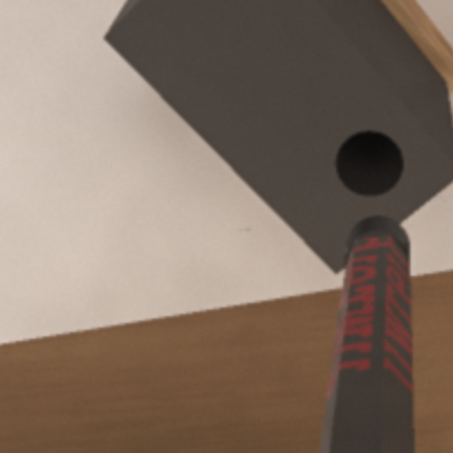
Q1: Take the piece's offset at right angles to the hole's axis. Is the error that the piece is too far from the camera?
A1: Yes

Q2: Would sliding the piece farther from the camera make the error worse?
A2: Yes

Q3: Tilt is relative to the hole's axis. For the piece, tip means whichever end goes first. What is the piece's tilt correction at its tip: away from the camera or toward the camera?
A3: The tip needs 9.0° toward the camera.

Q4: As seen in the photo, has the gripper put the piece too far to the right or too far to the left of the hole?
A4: It has put it too far to the right.

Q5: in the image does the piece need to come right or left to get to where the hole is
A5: left
